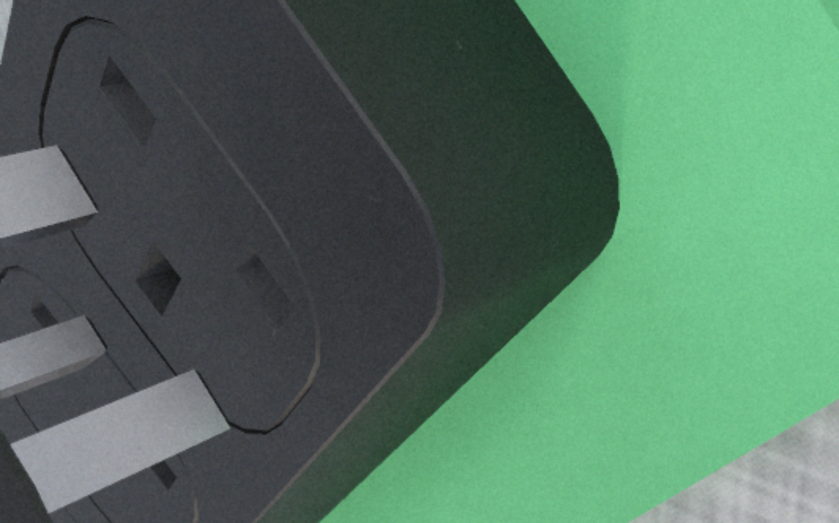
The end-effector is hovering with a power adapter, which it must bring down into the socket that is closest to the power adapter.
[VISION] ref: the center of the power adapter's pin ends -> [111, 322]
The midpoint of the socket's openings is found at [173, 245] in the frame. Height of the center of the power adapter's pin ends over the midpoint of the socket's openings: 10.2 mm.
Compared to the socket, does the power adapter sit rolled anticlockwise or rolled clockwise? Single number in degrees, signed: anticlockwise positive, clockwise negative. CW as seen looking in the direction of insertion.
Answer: -13
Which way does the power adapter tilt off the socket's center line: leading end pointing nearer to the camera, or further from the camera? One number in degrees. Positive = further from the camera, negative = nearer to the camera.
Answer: -1
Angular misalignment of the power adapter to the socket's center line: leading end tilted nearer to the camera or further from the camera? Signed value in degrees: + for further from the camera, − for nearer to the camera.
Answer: -1
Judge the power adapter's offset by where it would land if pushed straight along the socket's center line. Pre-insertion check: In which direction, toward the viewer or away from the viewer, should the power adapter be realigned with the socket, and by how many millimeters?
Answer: Away from the viewer, 1.7 mm
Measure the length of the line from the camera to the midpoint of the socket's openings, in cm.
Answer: 12.6 cm
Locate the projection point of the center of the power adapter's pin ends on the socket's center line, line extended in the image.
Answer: [77, 274]
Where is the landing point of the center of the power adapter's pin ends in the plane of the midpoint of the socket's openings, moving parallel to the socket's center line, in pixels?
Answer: [205, 290]
